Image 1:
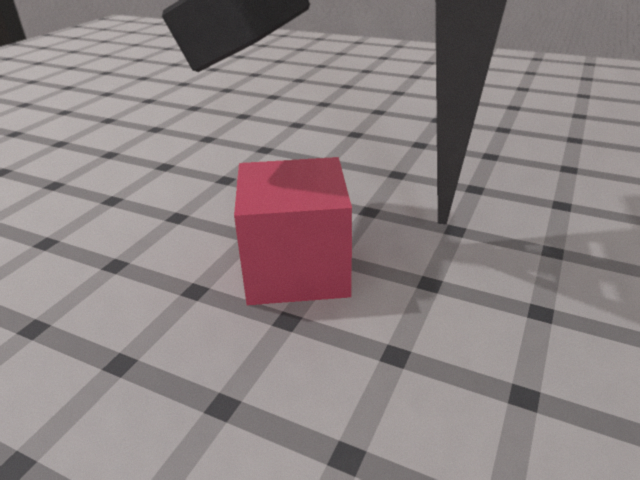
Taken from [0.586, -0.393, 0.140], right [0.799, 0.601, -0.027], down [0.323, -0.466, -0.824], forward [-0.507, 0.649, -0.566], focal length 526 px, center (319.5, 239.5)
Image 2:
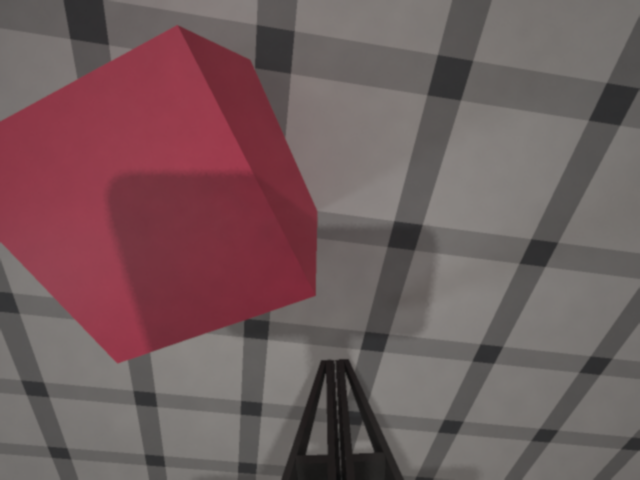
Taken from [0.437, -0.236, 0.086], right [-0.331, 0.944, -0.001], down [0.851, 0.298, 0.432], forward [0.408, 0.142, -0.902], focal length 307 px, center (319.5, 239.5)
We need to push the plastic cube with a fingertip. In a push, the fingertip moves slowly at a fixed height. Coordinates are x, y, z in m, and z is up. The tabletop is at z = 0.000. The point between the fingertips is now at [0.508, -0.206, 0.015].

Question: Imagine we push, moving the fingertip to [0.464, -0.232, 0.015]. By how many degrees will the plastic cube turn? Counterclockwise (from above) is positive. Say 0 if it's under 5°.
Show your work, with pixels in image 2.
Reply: The push goes from [335, 364] to [297, 213].
In image 2, it goes mostly up.
The center of mass is at [190, 195]. Projected to the push's height, it's at [200, 188].
The push's line passes right of the center of mass.
Pushing up, right of the center of mass, turns it counterclockwise.
Answer: 17

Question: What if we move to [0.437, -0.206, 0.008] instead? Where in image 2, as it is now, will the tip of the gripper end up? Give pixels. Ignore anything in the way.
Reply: [436, 138]
